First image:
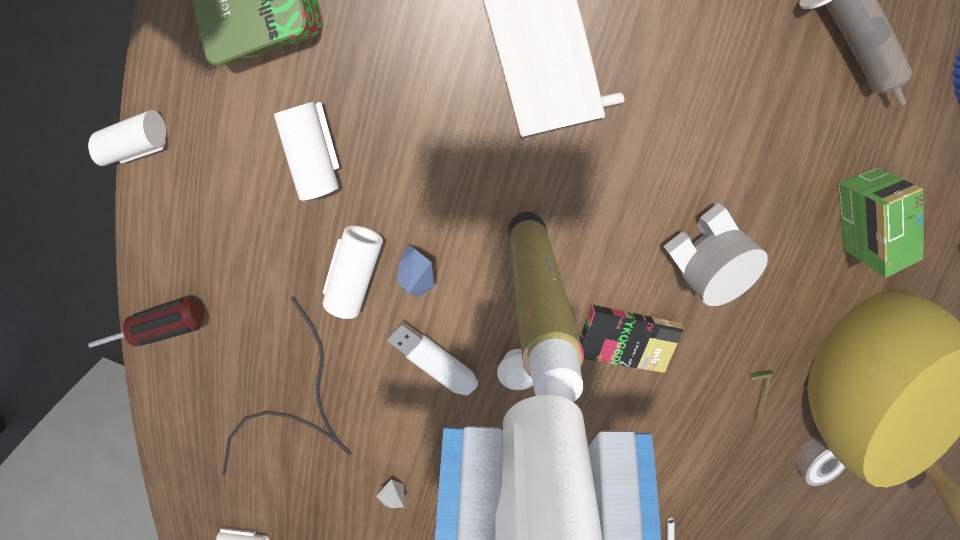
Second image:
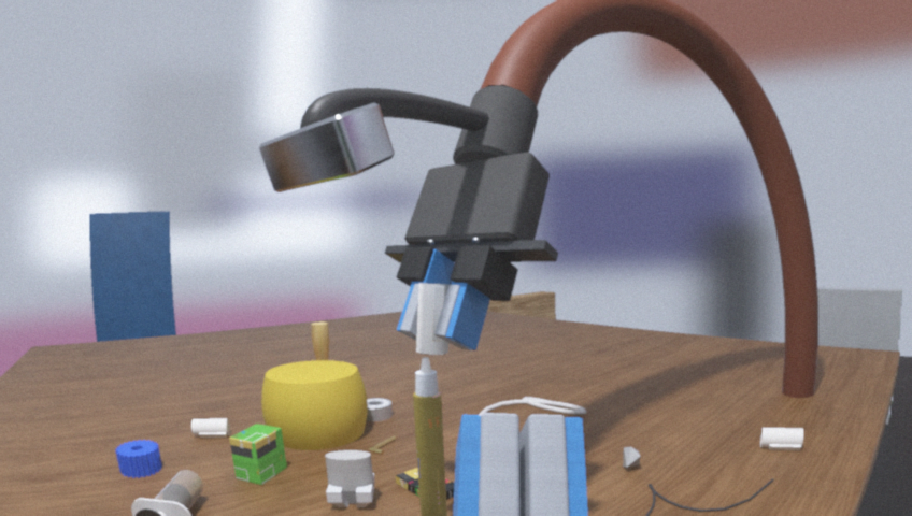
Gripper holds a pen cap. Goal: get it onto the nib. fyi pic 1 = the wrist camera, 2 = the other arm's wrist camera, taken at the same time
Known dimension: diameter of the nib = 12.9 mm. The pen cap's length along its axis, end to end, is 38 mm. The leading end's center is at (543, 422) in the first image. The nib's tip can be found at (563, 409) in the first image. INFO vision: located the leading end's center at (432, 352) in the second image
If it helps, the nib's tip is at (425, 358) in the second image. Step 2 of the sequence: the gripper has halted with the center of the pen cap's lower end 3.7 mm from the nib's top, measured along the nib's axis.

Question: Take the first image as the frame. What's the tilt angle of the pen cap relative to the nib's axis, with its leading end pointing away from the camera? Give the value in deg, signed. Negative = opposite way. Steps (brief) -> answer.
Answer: If it were straight, the pen cap would be seen about 41° from end-on
It's seen about 47° from end-on
Its back end leans 47 - 41 = 6° away from the camera, so its leading end points towards the camera
Answer: -6
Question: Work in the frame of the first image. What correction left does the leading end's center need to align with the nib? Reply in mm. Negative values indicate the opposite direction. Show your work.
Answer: Leading end at (543, 422), nib at (563, 409)
Gap along the axis ≈ 3.7 mm
Pushed straight on, it lands at (541, 412)
Its miss has a component of 21.3 px left
Scale that way ≈ 4.46 px/mm
Offset = 21.3 / 4.46 = 4.8 mm
Answer: -4.8
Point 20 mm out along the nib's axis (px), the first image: (574, 473)
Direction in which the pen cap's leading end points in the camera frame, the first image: [0.03, -0.50, 0.87]
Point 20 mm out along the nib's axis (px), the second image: (423, 322)
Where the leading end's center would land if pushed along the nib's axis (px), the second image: (432, 359)
